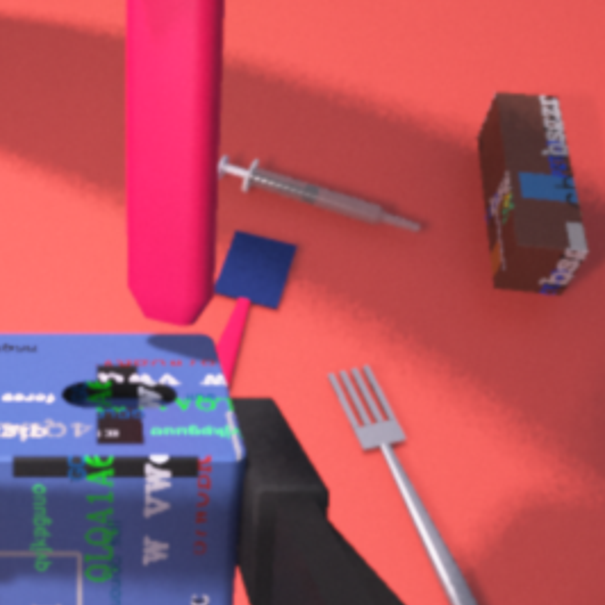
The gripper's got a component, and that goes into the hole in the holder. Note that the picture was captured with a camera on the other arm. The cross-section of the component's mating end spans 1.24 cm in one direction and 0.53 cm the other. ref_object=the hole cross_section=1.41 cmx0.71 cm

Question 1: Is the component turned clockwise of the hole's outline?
Yes.
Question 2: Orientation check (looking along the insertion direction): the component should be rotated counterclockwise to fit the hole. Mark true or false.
True
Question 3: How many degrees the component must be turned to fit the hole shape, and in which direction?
36° counterclockwise
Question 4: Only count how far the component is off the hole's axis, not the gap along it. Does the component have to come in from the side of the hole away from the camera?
Yes
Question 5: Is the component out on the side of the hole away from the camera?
Yes
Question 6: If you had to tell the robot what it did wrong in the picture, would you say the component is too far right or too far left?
I'd say it's too far right.
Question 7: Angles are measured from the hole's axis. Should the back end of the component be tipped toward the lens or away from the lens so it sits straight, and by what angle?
Toward the lens, 2°
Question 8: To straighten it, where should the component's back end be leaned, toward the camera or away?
It should be leaned toward the camera.
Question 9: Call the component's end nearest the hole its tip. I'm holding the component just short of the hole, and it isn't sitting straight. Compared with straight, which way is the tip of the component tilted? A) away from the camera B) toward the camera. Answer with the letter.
B
